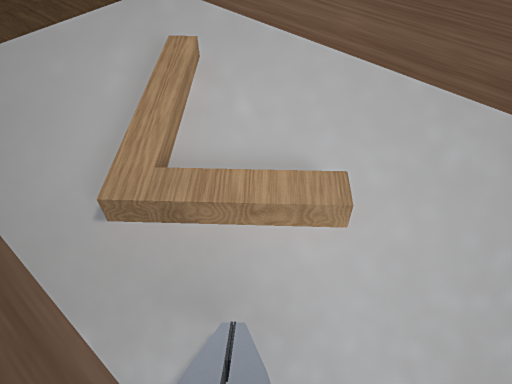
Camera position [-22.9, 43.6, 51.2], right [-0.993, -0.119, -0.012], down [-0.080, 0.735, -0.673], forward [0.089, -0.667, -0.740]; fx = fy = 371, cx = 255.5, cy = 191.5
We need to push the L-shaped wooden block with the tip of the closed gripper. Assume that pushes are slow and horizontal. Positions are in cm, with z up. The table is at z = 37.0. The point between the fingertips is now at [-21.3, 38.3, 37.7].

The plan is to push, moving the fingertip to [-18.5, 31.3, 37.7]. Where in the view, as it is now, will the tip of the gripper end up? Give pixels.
[200, 186]

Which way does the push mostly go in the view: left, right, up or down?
up

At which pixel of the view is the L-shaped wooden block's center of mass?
[189, 136]

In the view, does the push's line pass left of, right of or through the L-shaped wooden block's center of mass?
Through it

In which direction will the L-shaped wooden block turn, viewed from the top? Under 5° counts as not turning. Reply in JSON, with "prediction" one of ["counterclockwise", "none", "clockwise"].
{"prediction": "none"}

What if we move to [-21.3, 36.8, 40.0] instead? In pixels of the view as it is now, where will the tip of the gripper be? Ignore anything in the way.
[236, 261]

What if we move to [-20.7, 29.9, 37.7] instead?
[247, 169]

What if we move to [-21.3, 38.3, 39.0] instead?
[231, 315]

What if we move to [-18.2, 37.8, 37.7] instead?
[155, 308]
